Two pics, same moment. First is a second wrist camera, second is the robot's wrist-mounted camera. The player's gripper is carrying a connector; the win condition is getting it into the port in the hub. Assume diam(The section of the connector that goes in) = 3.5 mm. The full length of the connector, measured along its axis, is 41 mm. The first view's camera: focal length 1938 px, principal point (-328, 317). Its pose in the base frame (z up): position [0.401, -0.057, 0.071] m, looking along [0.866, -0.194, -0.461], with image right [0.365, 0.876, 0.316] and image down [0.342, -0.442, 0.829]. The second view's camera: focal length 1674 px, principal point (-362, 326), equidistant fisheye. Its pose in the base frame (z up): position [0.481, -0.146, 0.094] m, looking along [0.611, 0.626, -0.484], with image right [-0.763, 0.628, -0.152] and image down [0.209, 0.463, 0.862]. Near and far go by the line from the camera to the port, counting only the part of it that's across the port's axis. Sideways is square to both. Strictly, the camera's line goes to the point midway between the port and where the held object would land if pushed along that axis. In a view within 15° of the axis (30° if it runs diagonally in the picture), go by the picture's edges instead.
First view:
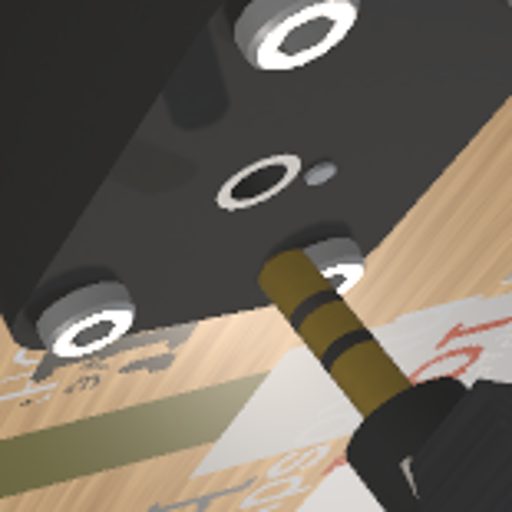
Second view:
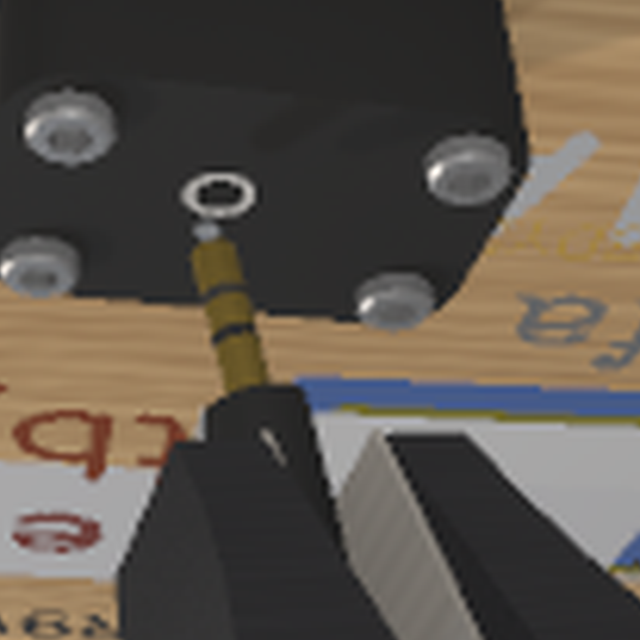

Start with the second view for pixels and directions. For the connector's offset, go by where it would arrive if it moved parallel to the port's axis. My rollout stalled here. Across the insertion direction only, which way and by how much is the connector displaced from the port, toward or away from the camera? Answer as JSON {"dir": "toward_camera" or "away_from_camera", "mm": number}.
{"dir": "toward_camera", "mm": 1.2}
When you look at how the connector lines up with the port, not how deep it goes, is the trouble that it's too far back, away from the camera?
No
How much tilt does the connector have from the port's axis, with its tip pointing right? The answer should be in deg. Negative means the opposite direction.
-12
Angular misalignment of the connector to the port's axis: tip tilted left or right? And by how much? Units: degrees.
Left, 12°
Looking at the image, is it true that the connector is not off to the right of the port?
Yes
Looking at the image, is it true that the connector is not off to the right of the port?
Yes
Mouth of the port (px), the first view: (258, 181)
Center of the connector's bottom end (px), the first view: (278, 264)
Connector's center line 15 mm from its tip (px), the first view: (416, 436)
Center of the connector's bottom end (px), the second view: (211, 246)
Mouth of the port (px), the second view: (219, 194)
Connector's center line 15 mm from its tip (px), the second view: (256, 421)
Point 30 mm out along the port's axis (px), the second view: (226, 548)
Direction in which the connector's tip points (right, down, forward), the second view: [-0.06, -0.86, 0.51]
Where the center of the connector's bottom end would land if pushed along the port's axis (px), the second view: (208, 186)
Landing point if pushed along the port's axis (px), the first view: (238, 193)
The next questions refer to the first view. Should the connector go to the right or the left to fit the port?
It should go to the right.
